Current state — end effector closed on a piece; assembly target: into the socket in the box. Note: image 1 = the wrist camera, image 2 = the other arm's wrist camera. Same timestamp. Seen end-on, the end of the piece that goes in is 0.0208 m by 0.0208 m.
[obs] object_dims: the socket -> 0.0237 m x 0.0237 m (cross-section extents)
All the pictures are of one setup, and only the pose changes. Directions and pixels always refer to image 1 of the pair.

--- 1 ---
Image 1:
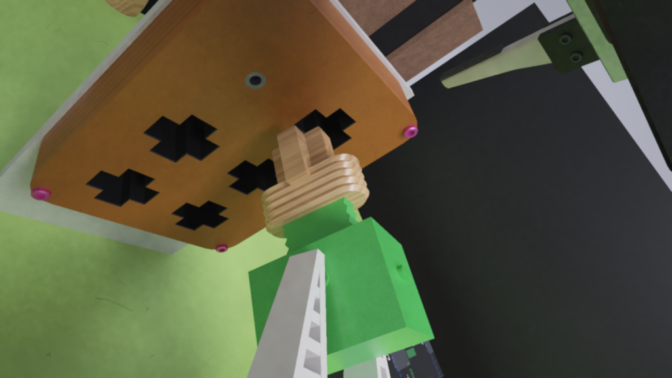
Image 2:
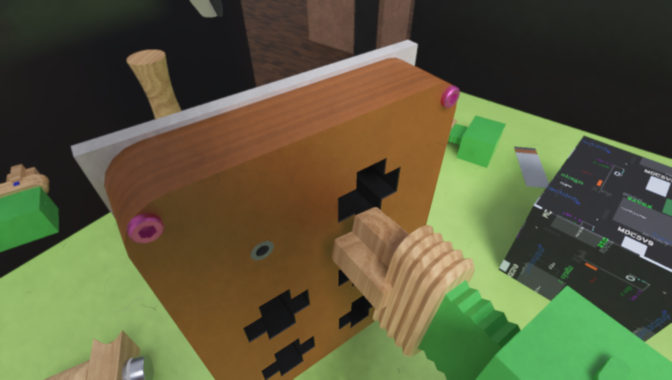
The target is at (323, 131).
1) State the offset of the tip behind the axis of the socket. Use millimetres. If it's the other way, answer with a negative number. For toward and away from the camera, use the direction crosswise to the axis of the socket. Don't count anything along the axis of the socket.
-5.3
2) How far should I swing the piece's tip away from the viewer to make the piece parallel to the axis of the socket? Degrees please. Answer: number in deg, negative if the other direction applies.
1
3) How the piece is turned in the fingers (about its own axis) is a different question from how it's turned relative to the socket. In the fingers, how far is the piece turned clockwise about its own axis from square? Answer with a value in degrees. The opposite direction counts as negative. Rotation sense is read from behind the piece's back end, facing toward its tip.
-1
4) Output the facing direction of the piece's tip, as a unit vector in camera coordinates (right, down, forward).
[-0.23, -0.82, 0.53]
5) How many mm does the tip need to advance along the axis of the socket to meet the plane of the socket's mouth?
7.5 mm

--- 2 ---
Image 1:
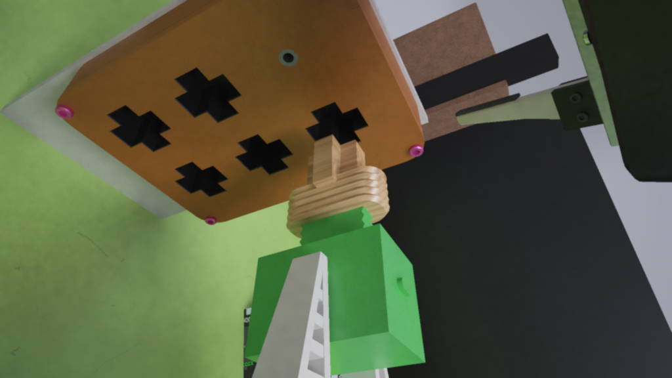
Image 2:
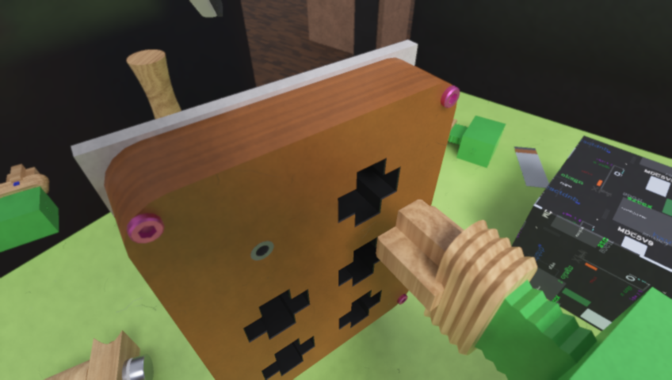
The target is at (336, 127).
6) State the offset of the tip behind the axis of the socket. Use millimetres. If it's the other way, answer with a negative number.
-1.1
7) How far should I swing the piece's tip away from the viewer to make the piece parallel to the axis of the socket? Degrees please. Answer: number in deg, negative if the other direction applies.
0
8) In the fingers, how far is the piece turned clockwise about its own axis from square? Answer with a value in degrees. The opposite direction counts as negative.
0
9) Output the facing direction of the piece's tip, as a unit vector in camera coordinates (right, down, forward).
[0.00, -0.78, 0.63]
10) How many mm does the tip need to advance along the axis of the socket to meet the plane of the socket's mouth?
16.7 mm

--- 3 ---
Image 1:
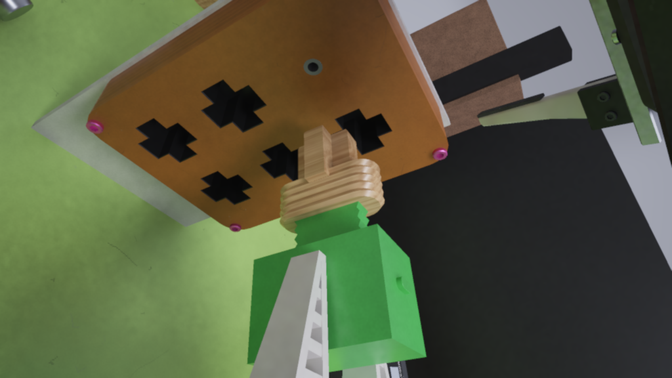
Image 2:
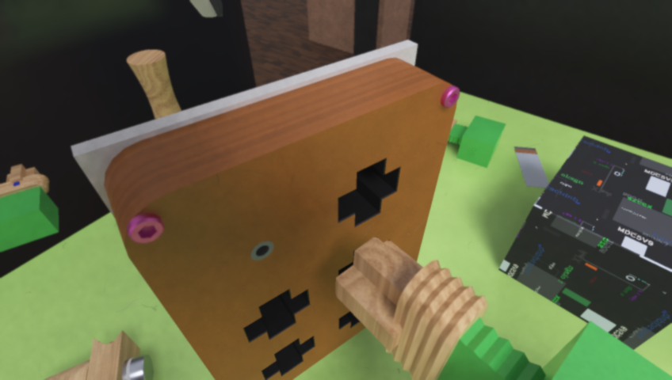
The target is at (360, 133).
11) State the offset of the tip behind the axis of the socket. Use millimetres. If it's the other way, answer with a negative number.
-9.7
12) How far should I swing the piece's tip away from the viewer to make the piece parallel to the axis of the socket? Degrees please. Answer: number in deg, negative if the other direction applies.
5
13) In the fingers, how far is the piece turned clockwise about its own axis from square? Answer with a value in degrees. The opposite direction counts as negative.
0
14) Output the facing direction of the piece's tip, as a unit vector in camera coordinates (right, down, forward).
[-0.06, -0.83, 0.56]
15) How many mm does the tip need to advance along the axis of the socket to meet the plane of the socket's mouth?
15.7 mm

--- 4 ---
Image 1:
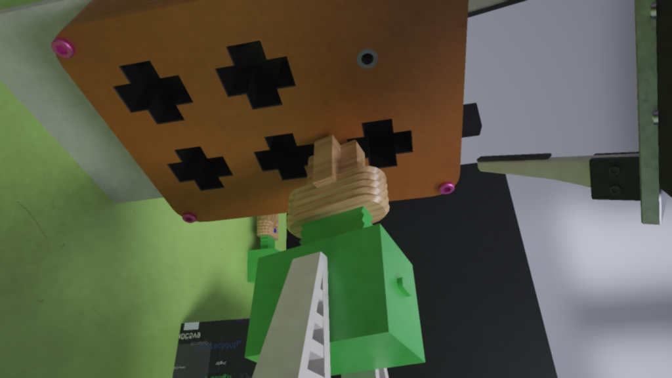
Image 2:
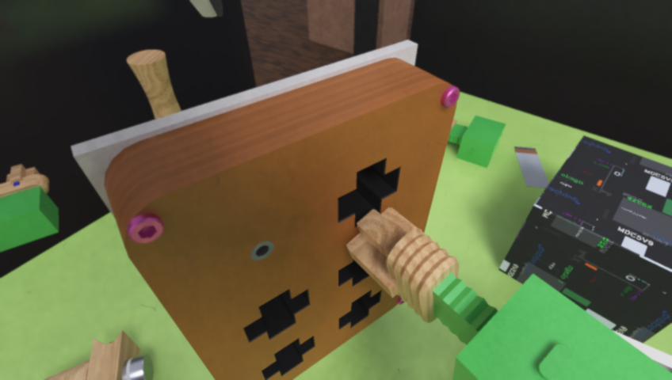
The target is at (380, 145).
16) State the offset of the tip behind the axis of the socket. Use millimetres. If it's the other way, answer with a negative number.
2.8
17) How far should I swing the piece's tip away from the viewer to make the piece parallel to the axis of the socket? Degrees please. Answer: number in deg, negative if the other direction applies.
3
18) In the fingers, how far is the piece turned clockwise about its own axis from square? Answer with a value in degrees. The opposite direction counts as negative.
0
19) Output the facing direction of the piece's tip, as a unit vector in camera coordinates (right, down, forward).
[0.00, -0.78, 0.63]
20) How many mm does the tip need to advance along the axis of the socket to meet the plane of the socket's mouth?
0.8 mm
